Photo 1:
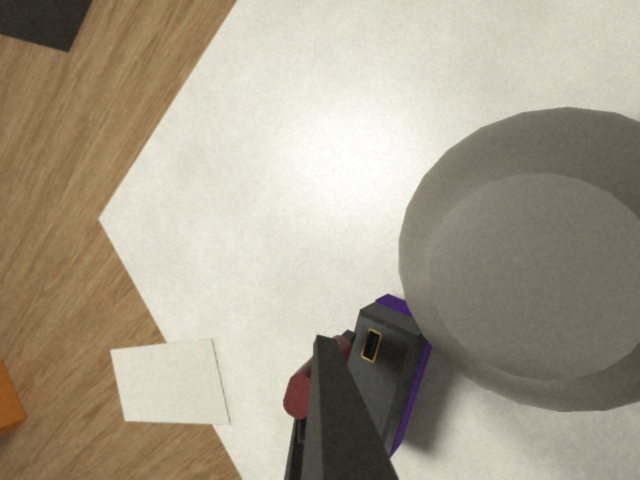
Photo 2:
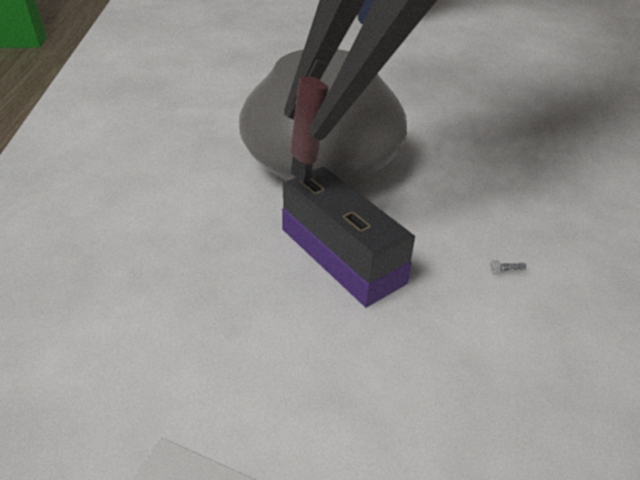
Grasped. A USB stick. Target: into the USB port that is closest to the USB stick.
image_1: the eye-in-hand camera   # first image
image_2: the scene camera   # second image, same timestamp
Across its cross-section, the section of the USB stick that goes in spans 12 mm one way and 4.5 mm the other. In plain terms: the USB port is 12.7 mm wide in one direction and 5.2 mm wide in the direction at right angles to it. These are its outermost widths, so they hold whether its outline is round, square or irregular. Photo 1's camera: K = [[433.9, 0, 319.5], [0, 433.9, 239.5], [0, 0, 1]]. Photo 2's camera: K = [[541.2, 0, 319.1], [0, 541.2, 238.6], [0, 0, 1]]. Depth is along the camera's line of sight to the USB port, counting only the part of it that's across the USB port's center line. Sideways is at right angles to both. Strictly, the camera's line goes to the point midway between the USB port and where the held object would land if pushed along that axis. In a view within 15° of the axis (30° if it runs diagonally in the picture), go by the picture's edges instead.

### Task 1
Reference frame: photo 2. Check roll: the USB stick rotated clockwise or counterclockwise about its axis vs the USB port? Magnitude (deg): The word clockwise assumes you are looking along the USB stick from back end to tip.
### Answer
3° clockwise
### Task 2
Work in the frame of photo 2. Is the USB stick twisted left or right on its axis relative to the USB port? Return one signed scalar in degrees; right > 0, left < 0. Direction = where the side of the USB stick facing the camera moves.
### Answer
-3
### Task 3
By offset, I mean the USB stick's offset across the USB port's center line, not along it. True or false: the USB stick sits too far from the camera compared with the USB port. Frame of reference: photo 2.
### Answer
False
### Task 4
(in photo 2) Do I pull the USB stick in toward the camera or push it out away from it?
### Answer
Push it out away from the camera, 4.4 mm.
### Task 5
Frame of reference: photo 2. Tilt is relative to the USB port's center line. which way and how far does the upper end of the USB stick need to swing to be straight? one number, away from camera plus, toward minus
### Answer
-6°
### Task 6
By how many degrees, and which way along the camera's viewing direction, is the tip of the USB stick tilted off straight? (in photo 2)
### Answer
6° toward the camera
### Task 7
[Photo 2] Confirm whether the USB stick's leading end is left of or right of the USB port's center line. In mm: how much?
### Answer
6.1 mm left
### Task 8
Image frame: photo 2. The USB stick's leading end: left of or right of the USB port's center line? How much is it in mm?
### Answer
6.1 mm left
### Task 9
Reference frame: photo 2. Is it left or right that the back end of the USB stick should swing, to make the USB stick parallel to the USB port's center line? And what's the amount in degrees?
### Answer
7° left
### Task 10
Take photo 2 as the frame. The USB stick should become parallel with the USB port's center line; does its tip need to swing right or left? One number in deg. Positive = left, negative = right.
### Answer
-7
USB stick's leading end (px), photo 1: (348, 343)
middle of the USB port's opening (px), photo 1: (371, 345)
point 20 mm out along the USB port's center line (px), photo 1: (349, 360)
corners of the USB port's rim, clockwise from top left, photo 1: (369, 329), (380, 334), (372, 361), (362, 355)
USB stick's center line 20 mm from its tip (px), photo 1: (331, 361)
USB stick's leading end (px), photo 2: (300, 177)
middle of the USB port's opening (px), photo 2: (311, 185)
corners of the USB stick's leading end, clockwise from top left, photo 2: (290, 173), (297, 171), (310, 182), (302, 184)
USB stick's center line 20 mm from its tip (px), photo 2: (305, 141)
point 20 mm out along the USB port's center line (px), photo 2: (312, 152)
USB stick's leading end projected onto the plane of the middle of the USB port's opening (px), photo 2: (300, 190)
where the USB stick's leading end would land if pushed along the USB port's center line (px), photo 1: (356, 338)
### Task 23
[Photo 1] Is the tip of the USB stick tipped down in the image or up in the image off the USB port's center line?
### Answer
up
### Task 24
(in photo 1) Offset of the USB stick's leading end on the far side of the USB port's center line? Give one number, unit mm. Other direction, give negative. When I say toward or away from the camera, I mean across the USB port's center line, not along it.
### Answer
4.4
